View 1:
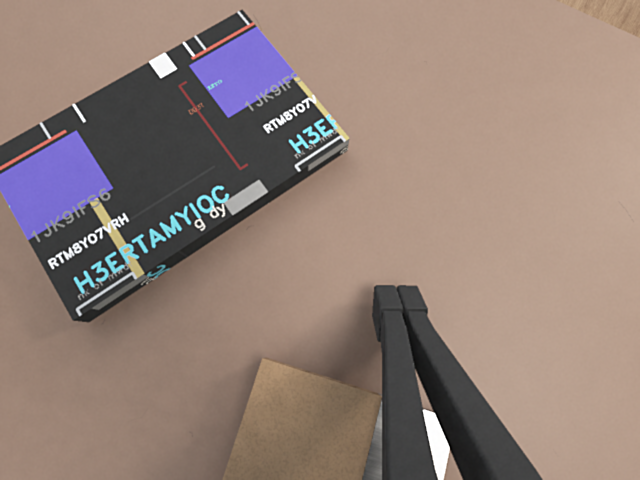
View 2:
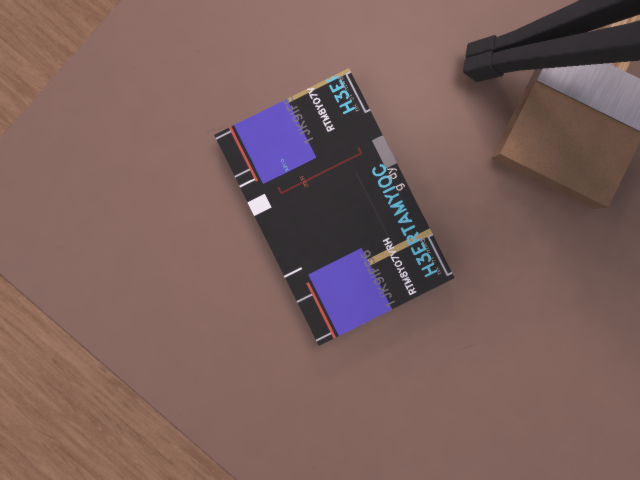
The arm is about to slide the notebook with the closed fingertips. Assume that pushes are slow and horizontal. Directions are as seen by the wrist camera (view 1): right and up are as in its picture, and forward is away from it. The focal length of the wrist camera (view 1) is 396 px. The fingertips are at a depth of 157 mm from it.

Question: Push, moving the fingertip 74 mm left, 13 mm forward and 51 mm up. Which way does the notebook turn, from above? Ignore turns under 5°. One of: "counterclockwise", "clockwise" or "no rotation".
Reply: no rotation

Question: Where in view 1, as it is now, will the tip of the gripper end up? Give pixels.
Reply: (215, 178)

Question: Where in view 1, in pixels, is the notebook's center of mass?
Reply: (171, 153)

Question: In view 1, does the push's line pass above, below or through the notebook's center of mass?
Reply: Through it
